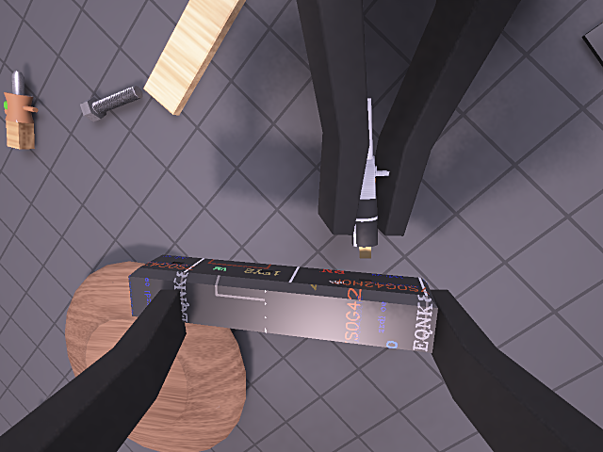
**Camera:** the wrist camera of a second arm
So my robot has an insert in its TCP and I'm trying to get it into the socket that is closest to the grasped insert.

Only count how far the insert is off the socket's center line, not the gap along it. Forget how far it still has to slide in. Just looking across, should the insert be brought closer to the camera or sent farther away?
closer

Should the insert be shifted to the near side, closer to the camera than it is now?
Yes

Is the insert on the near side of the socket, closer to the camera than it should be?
No

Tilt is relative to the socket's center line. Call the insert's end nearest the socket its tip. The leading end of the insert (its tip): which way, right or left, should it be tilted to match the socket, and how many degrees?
Left, 6°

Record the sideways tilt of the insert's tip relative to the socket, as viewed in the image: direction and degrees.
Right, 6°

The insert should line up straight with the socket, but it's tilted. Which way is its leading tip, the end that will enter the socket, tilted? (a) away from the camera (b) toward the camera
a

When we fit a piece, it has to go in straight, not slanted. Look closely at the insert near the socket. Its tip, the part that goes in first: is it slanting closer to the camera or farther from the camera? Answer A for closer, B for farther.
B

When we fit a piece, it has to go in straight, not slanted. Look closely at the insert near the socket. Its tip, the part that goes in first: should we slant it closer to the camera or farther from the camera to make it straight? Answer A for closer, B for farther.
A
